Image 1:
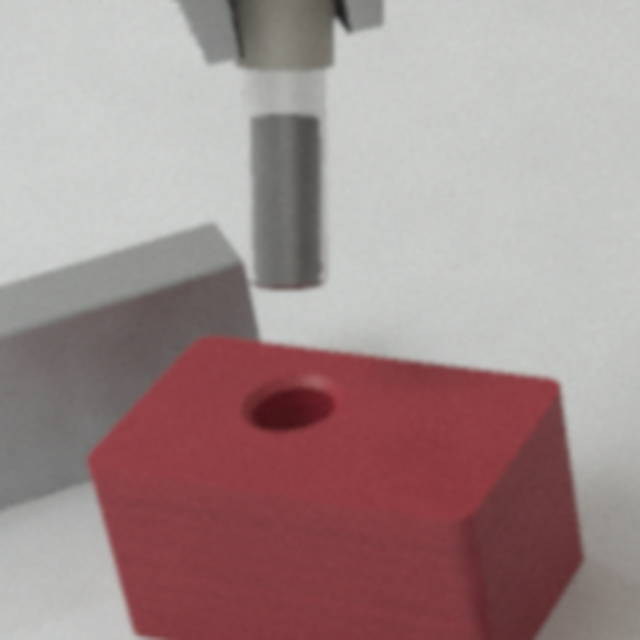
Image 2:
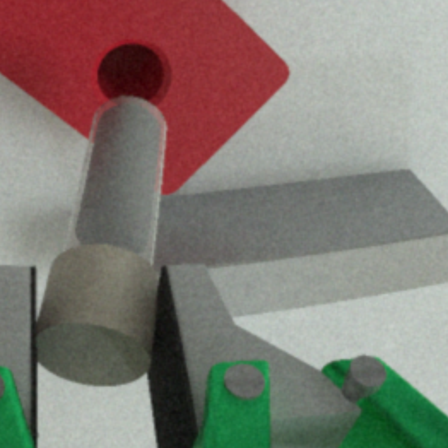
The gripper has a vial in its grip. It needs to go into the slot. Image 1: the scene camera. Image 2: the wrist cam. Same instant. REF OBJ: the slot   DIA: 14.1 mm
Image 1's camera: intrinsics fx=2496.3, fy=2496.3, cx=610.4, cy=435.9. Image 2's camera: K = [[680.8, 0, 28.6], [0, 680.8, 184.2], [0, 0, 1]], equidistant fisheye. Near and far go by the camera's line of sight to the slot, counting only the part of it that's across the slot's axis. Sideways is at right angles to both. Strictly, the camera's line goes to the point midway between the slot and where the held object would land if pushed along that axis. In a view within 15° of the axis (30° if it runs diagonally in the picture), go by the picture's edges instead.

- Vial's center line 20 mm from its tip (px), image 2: (117, 204)
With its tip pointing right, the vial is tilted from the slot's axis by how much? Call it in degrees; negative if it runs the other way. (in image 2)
17
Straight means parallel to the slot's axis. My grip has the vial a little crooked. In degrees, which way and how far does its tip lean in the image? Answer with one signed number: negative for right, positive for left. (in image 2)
-17°
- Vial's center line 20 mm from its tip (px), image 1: (285, 159)
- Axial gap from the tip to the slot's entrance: 22.0 mm
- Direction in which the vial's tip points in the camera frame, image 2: [0.21, -0.70, 0.69]
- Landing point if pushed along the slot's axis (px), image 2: (115, 78)
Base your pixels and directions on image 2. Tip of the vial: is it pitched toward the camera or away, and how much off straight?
Toward, 10°
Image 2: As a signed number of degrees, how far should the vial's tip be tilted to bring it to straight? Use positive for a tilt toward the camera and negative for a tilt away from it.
-10°
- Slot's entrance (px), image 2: (131, 77)
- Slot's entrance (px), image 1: (291, 402)
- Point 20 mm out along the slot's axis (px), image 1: (270, 299)
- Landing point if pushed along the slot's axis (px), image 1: (311, 397)
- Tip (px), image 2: (130, 123)
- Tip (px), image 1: (287, 283)
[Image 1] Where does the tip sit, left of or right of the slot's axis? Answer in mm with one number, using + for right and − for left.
3.3
